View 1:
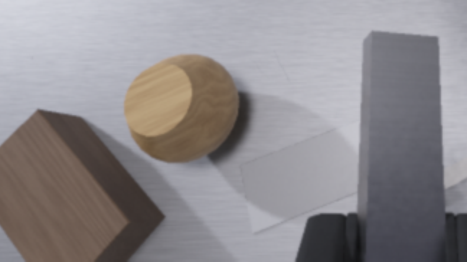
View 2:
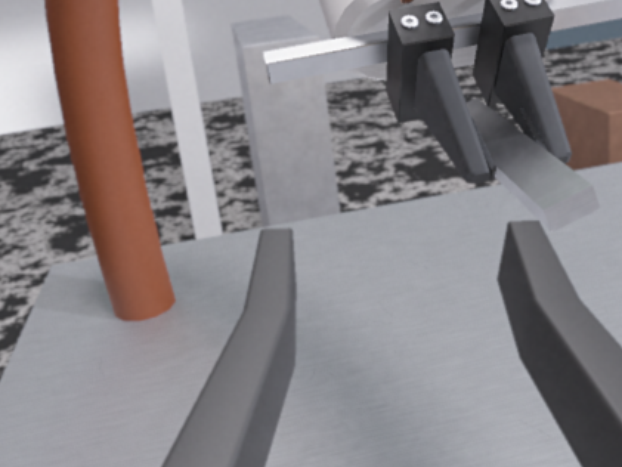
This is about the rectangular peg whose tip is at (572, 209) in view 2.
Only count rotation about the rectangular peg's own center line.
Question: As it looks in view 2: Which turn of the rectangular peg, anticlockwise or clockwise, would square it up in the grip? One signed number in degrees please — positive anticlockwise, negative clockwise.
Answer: -17
